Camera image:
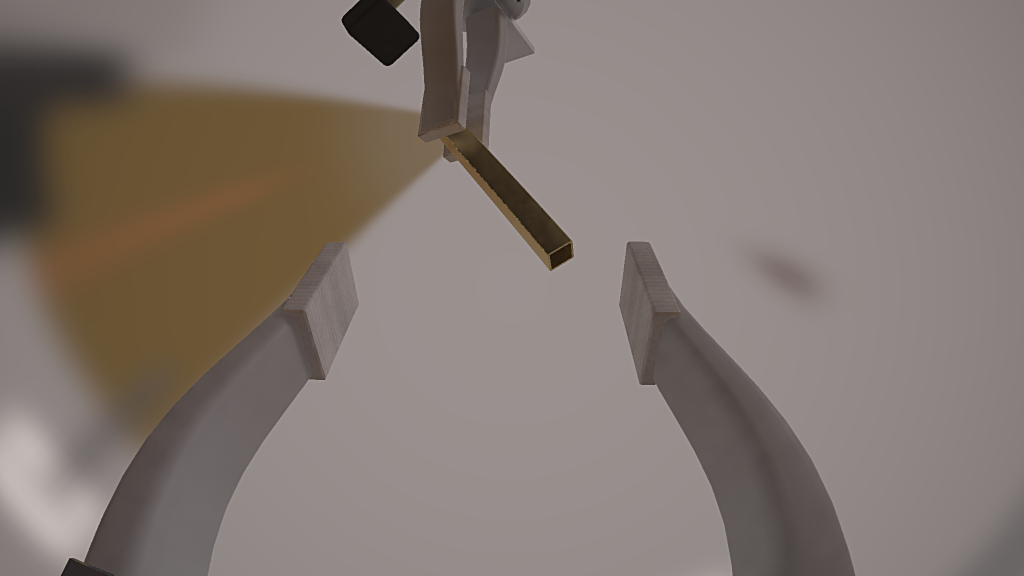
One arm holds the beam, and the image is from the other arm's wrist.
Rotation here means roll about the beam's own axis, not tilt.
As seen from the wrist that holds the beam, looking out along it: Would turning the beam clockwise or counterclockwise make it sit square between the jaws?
clockwise
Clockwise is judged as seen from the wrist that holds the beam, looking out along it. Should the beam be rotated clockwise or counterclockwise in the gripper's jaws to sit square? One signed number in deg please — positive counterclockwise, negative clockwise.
-23
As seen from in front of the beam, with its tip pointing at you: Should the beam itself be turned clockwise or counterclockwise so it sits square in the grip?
counterclockwise
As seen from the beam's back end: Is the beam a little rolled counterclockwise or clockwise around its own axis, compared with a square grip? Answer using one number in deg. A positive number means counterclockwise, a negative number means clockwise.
23
